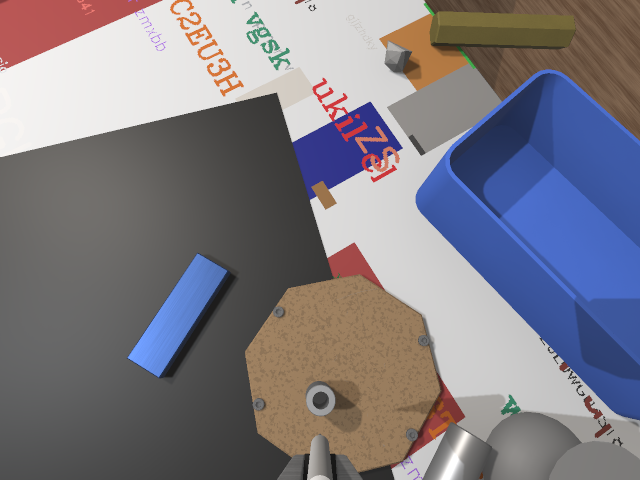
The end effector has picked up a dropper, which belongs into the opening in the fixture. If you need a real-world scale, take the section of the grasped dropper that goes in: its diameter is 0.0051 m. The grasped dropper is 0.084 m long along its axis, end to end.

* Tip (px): [319, 434]
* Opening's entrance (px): [320, 400]
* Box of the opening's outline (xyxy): [312, 391, 329, 409]
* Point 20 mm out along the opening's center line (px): [322, 405]
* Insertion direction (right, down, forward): [-0.04, 0.24, 0.97]
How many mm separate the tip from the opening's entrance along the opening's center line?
Can't tell exactly when looking along the axis: probably 40 to 65 mm. A side view would settle it.
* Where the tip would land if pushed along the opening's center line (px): [316, 417]
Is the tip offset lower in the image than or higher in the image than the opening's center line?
Lower
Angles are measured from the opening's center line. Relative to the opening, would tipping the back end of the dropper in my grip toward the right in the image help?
Yes
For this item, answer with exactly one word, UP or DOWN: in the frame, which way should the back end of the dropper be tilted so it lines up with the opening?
DOWN
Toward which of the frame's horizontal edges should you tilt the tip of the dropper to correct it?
Toward the top edge
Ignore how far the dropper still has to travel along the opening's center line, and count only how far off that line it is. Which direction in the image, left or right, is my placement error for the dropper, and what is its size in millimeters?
Left, 2.3 mm
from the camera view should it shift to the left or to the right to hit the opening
to the right
